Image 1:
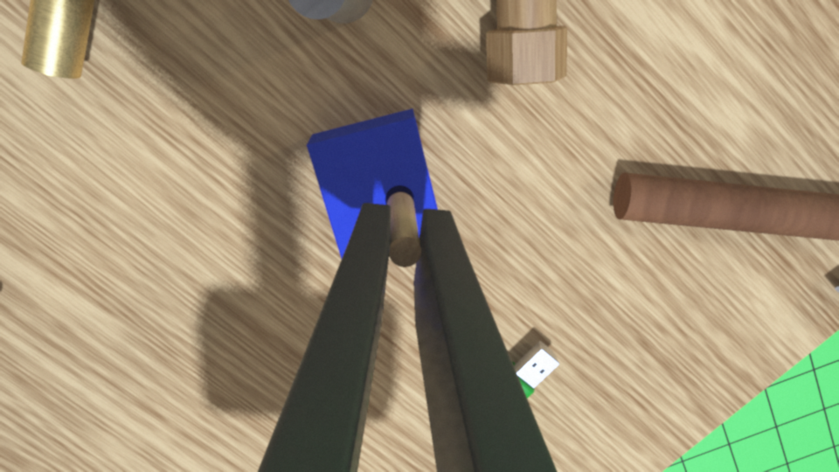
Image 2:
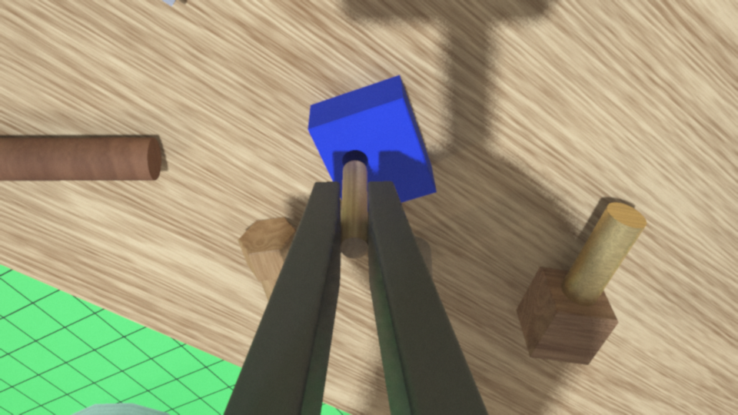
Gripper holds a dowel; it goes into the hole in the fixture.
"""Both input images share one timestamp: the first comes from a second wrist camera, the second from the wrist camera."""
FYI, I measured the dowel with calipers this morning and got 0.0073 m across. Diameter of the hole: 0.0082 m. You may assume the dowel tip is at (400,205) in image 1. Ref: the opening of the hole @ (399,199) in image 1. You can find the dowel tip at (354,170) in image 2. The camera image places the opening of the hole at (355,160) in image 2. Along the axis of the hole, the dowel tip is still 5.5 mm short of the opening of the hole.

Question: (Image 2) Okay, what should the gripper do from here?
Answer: It's lined up and straight, so slide it straight in.
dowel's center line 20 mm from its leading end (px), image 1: (402,229)
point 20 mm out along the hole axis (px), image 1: (401,221)
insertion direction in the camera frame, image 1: [-0.04, -0.34, 0.94]
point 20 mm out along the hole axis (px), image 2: (355,198)
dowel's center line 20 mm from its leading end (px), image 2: (354,210)
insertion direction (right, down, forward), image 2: [-0.02, -0.61, 0.79]
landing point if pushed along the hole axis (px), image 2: (354,160)
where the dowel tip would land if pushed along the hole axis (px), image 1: (400,199)
